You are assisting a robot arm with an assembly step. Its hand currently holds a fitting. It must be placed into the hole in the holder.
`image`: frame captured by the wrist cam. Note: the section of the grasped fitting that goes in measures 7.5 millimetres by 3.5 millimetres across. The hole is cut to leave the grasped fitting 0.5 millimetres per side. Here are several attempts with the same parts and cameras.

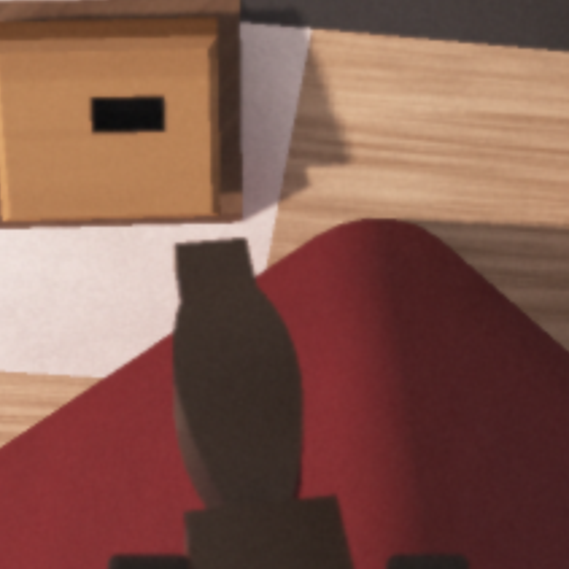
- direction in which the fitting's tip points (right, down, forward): [-0.15, -0.54, 0.83]

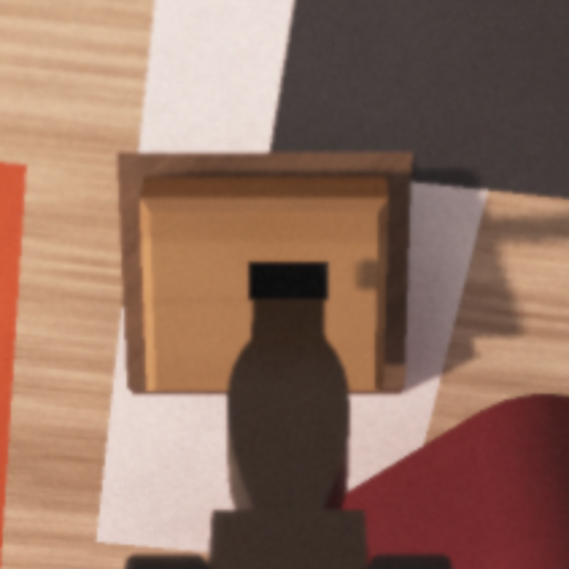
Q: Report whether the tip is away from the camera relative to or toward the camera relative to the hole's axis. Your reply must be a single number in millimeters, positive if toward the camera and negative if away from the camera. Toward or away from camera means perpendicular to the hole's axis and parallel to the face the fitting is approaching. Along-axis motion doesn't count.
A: 0
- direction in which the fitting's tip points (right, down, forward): [0.00, -0.38, 0.92]

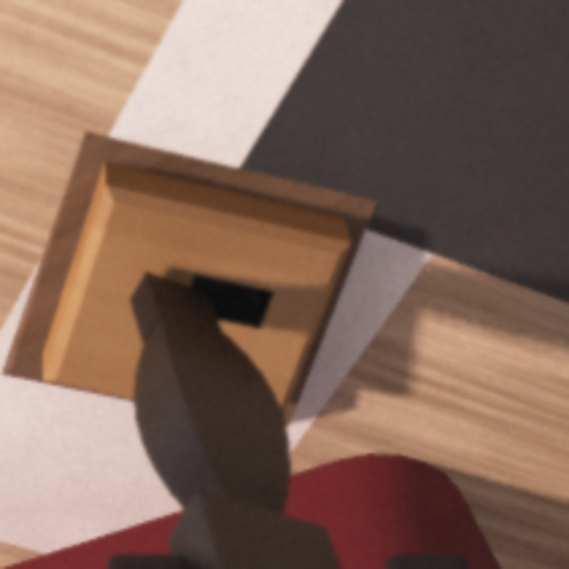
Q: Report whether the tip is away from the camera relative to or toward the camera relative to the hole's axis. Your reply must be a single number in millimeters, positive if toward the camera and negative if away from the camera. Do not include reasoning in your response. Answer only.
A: 3
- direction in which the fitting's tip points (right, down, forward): [-0.24, -0.44, 0.87]

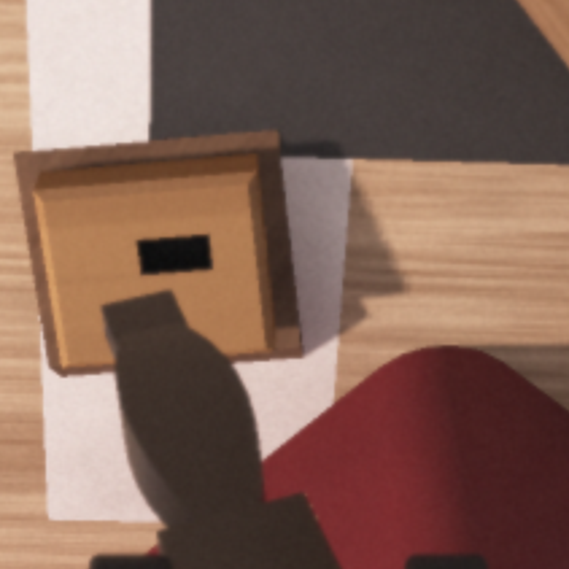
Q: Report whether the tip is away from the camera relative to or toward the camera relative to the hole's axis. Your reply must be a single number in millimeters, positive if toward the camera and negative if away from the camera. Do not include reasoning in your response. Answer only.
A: 7
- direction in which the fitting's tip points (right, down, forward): [-0.30, -0.40, 0.87]

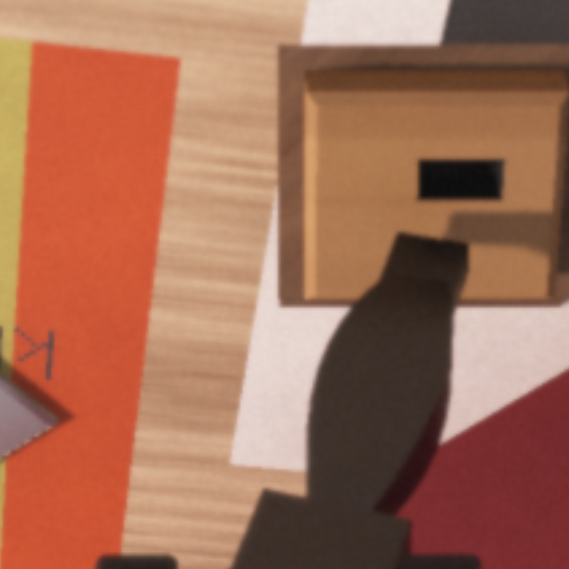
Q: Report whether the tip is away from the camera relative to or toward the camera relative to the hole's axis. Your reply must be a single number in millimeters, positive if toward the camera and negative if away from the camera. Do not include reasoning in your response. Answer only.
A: -5
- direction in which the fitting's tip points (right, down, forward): [0.29, -0.55, 0.78]

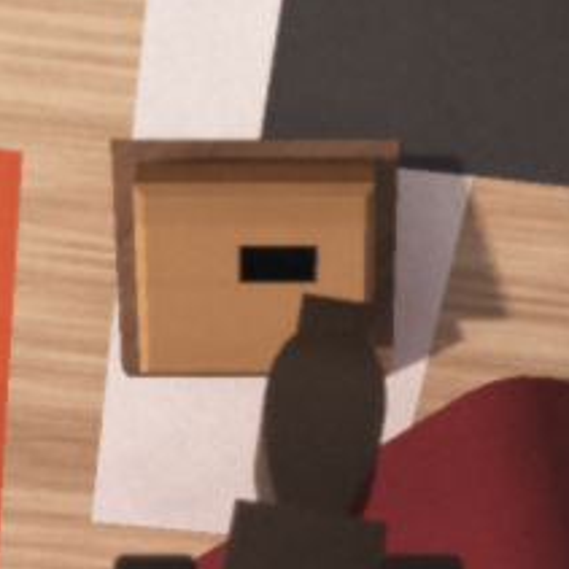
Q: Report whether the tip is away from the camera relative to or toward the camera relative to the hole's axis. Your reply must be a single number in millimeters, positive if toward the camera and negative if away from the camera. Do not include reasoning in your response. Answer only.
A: 1
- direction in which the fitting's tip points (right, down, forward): [0.09, -0.39, 0.92]

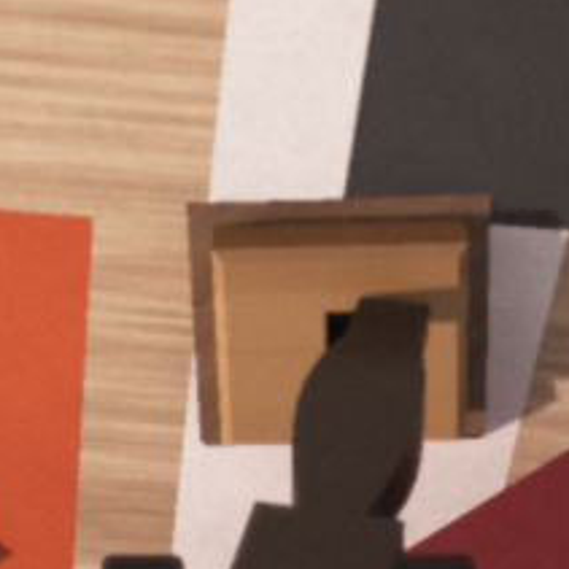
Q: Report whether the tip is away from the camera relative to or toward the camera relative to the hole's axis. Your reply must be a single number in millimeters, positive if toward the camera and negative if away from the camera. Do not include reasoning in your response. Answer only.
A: 2
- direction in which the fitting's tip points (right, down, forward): [0.21, -0.38, 0.90]

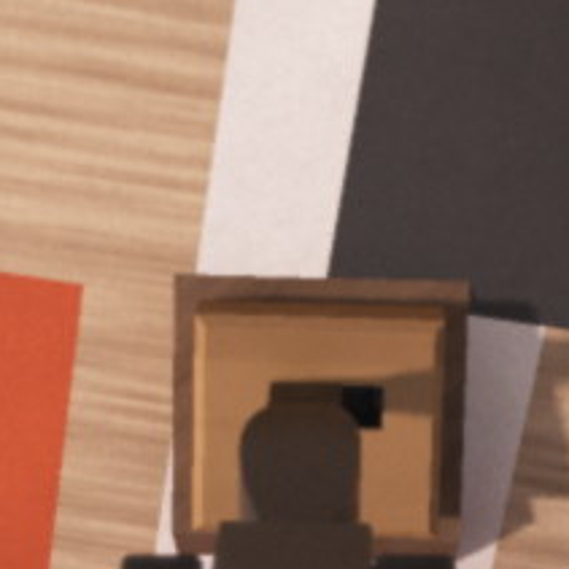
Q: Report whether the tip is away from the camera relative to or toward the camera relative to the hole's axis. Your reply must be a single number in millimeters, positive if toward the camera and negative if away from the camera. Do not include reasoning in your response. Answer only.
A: 1
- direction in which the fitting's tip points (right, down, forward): [0.03, -0.17, 0.98]
